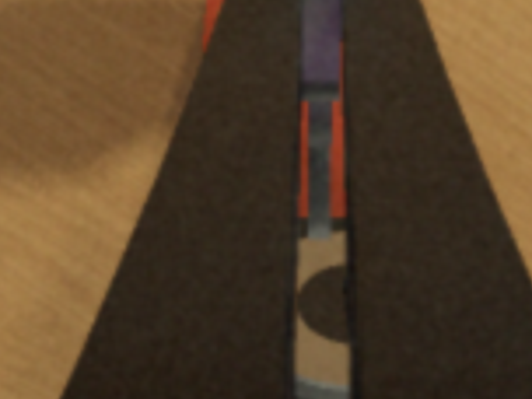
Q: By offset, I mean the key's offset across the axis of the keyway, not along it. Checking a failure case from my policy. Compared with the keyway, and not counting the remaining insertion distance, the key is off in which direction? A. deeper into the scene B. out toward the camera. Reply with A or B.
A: B
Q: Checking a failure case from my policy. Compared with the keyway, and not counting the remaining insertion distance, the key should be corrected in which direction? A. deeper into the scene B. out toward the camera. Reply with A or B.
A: A
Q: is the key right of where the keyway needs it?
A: no
